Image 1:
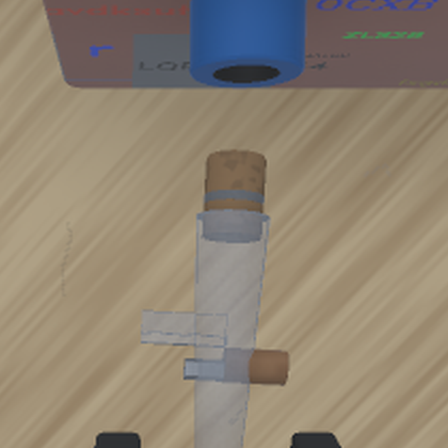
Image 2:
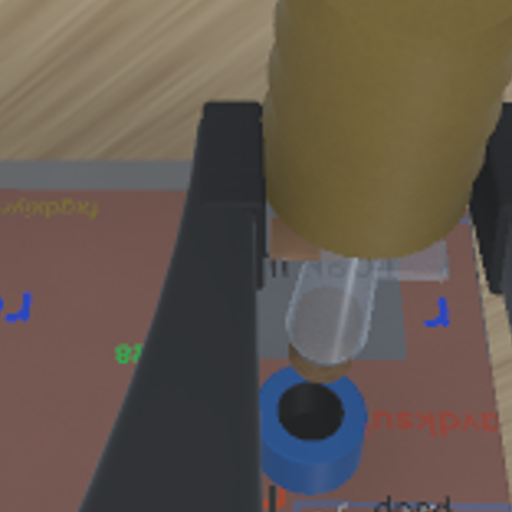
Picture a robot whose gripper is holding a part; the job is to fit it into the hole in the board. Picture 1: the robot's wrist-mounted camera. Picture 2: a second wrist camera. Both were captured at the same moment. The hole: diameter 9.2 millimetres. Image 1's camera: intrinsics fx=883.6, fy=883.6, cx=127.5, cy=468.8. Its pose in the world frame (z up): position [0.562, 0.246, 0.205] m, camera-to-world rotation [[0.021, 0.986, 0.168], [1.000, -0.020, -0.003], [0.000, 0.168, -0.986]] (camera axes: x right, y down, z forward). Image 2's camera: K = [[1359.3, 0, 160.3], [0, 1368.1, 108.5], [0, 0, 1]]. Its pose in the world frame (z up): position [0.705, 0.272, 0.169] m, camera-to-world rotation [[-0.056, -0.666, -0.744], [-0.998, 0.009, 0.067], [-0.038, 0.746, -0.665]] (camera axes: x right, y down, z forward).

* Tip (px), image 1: (236,157)
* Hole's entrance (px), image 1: (246,74)
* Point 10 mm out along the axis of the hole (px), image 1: (244,146)
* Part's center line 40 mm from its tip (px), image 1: (220,426)
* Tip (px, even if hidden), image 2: (319,355)
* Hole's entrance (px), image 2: (310,411)
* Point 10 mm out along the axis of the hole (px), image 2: (313,375)
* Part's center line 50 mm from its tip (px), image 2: (368,149)
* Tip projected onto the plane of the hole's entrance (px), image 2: (315,396)
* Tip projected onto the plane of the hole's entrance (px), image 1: (238,78)
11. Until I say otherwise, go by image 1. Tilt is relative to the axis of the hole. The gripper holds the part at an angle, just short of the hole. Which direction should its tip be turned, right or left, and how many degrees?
Left, 2 degrees
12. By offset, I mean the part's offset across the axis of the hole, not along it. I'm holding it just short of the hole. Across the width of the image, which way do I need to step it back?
To the right.
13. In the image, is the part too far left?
Yes
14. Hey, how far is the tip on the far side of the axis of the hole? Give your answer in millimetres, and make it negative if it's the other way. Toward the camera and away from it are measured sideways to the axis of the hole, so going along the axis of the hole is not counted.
2
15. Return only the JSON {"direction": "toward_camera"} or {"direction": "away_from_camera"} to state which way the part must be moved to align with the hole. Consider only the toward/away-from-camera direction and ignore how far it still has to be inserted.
{"direction": "toward_camera"}
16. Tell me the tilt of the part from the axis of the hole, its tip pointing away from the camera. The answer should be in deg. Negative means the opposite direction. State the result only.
5
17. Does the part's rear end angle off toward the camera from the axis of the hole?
Yes
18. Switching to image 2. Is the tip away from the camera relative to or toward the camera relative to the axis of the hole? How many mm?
Away, 3 mm
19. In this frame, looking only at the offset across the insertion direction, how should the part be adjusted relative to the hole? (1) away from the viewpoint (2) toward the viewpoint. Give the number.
2
